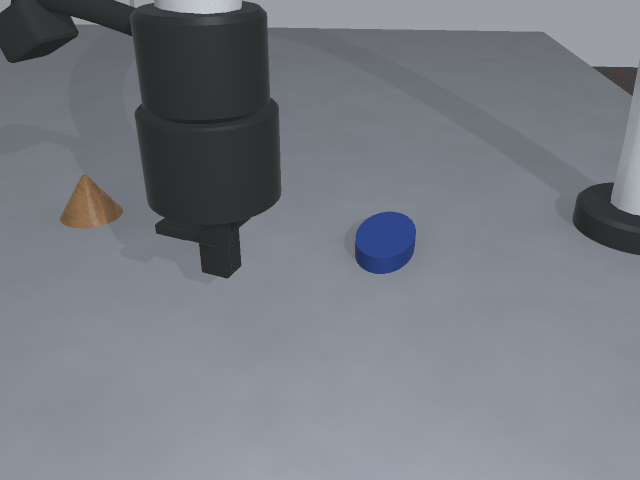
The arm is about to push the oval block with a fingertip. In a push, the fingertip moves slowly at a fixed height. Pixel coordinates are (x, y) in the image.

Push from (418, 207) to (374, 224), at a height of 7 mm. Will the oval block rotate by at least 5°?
Yes.
